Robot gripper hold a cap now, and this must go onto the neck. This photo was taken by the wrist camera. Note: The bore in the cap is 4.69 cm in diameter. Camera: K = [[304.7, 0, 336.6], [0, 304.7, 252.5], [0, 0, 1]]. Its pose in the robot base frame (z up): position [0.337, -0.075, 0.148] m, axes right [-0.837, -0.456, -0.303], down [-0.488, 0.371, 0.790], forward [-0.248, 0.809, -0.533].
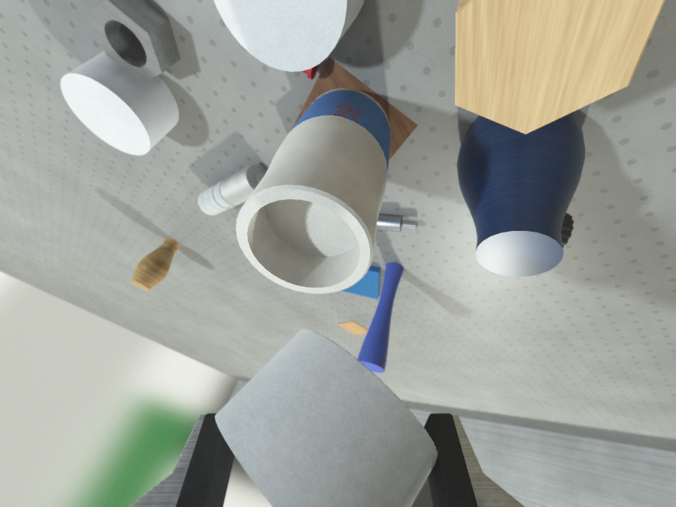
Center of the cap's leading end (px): (359, 392)
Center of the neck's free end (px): (302, 248)
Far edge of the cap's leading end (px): (355, 408)
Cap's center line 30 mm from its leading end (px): (284, 488)
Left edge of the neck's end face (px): (237, 234)
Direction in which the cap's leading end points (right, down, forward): [0.66, -0.60, 0.45]
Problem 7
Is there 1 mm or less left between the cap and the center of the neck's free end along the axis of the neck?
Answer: No
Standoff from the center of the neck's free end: 31 mm
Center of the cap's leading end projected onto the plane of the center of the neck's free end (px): (369, 308)
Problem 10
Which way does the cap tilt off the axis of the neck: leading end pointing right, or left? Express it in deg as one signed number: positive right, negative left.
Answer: 30
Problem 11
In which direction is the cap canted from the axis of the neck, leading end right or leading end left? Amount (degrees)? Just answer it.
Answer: Right, 30°
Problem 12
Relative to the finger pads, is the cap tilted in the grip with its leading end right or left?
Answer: Right
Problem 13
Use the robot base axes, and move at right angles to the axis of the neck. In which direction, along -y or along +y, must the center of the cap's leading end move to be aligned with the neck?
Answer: -y
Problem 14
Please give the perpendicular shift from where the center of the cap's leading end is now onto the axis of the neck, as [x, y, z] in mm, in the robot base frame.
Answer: [33.4, -9.3, -2.6]
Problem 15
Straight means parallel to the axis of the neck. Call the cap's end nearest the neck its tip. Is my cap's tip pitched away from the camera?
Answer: No.
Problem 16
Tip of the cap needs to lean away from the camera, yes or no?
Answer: Yes
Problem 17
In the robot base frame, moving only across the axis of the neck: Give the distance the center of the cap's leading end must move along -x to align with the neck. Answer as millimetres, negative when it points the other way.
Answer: -33
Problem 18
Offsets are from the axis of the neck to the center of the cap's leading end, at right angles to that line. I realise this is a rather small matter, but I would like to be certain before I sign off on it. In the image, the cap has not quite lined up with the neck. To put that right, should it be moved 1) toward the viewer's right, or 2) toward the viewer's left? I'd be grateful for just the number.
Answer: 2
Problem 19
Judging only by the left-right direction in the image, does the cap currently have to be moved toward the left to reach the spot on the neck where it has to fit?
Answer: Yes
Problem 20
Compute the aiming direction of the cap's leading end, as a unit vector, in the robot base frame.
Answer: [-0.37, -0.16, -0.91]
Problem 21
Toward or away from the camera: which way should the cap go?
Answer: Toward the camera
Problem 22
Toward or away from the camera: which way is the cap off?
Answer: Away from the camera
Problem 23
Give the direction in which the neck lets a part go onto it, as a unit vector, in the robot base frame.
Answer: [0.00, 0.27, -0.96]
